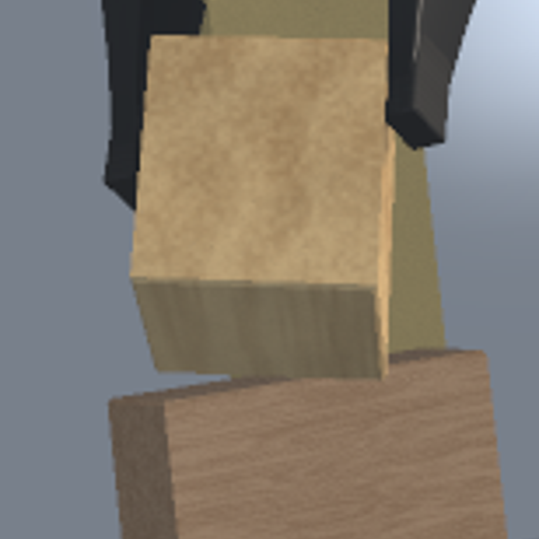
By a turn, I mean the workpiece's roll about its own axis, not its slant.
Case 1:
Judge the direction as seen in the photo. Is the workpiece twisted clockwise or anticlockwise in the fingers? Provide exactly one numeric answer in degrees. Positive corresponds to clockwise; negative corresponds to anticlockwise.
27
